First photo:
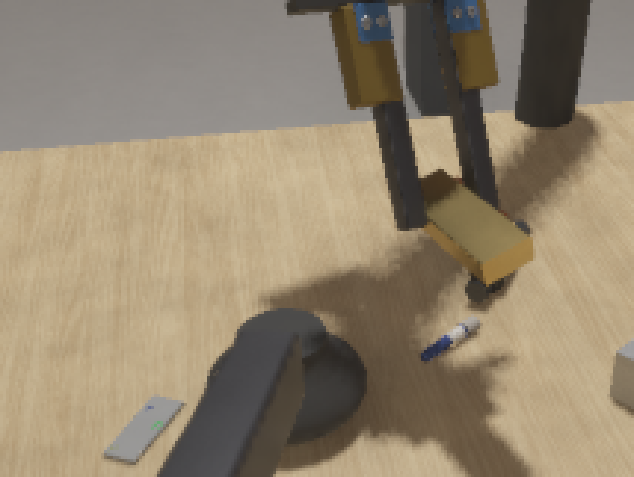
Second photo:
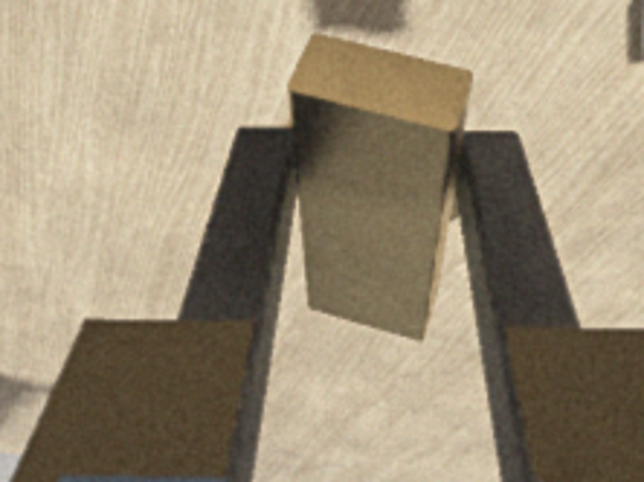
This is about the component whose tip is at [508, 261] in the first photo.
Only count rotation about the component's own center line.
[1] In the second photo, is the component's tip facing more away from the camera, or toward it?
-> away

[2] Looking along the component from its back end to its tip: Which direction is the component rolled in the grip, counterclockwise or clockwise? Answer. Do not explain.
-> clockwise

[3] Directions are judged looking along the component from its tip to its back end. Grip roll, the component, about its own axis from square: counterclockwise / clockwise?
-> counterclockwise
